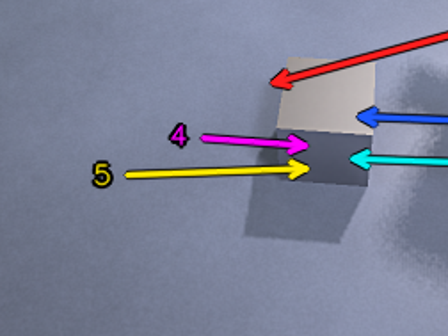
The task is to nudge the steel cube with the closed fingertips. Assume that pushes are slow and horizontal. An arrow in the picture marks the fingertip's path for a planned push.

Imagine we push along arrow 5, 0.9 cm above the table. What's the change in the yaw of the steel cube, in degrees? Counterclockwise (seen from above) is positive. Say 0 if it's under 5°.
47
